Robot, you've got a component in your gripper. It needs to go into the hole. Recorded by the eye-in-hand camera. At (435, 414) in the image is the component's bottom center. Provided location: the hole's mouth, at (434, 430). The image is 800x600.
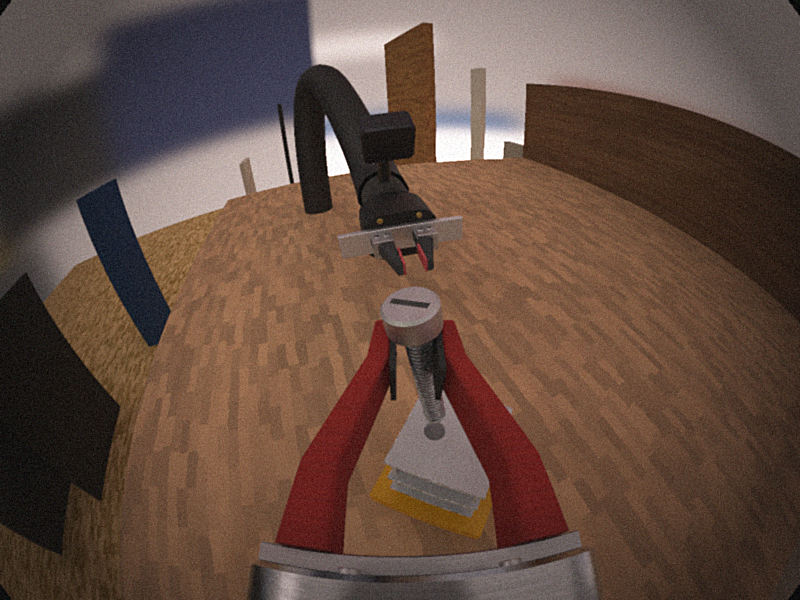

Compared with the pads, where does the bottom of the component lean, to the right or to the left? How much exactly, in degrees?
right, 12°

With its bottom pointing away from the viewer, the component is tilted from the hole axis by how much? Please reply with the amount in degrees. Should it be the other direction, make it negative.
+1

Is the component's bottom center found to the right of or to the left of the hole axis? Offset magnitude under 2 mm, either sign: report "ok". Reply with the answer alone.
ok

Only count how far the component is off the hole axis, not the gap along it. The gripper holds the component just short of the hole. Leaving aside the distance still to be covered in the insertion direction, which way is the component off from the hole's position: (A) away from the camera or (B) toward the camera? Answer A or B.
A

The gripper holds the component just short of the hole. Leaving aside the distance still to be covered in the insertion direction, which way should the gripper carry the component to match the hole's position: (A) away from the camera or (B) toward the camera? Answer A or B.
B

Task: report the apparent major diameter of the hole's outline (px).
22 px

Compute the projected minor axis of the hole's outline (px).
19 px

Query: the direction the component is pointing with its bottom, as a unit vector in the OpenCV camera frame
[0.20, 0.78, 0.60]

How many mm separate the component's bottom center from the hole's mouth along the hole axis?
13.8 mm

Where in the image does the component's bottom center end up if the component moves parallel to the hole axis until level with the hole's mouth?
(434, 426)

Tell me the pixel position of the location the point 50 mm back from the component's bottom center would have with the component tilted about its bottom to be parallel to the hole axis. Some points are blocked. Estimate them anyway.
(439, 355)
